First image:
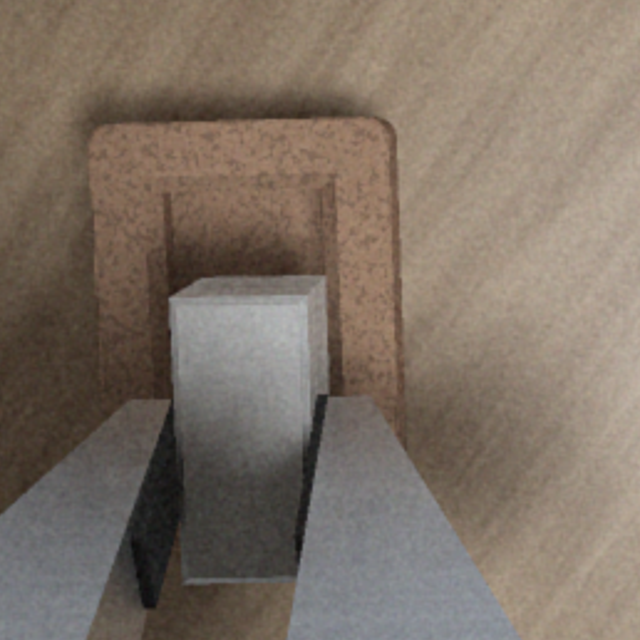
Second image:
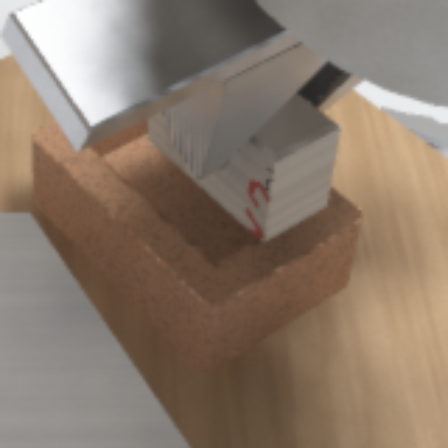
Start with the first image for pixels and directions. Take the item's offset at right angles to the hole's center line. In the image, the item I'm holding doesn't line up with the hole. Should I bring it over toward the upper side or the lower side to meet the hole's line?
upper

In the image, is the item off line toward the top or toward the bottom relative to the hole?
Toward the bottom

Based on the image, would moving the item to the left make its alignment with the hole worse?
No
